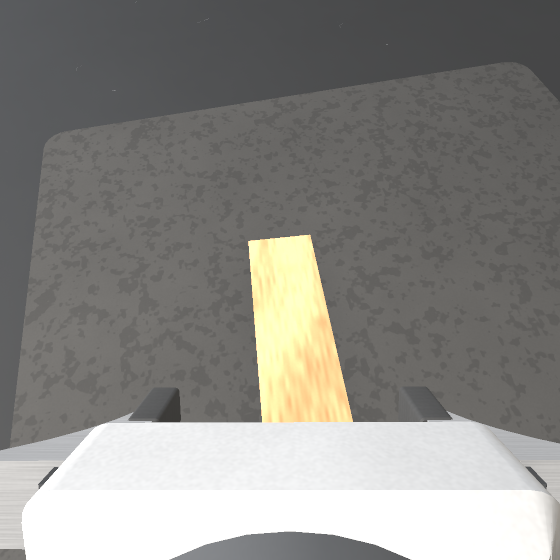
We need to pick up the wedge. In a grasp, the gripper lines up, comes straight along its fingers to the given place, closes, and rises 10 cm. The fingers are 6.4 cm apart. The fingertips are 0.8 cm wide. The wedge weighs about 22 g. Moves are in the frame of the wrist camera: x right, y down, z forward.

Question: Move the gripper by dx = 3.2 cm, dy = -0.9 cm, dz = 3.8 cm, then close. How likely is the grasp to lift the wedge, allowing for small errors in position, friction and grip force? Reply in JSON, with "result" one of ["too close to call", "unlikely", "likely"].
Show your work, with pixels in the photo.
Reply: Open fingertips: (285, 350) and (452, 349)
Their height above the table: 1.0 cm
Way in: a finger hits the wedge at (282, 378).
Answer: {"result": "unlikely"}

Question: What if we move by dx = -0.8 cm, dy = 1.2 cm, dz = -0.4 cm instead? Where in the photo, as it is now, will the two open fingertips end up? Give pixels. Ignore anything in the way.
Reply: (148, 451) and (372, 450)
